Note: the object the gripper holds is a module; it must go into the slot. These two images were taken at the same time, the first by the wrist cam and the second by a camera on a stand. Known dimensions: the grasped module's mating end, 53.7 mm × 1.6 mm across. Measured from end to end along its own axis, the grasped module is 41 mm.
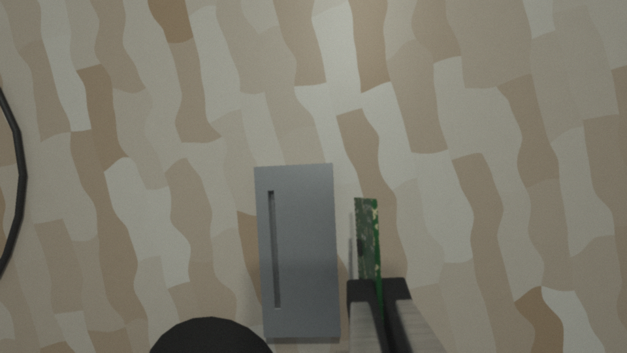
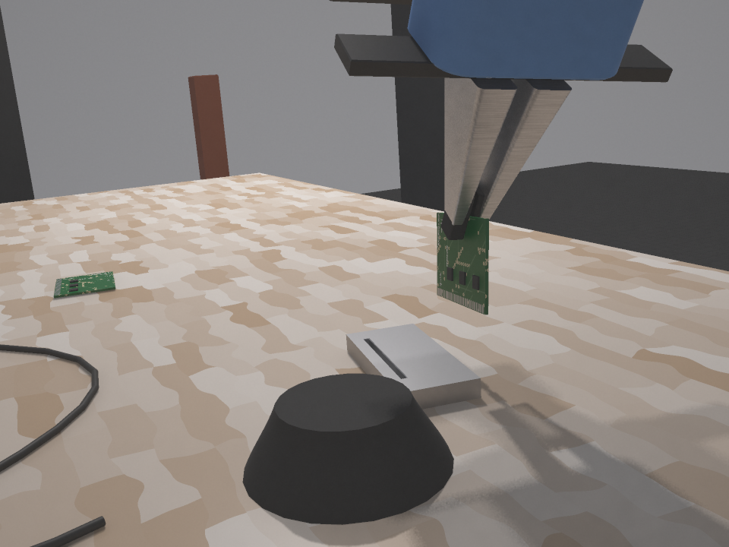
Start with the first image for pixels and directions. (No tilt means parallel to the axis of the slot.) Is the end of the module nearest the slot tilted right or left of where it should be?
left
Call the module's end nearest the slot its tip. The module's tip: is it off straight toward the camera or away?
Away, by 6°.
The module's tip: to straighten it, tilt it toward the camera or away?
Toward, by 6°.
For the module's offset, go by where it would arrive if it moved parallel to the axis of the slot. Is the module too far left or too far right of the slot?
right
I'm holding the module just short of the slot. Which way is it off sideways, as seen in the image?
Right.
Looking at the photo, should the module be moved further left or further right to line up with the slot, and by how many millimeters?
Further left, 36.7 mm
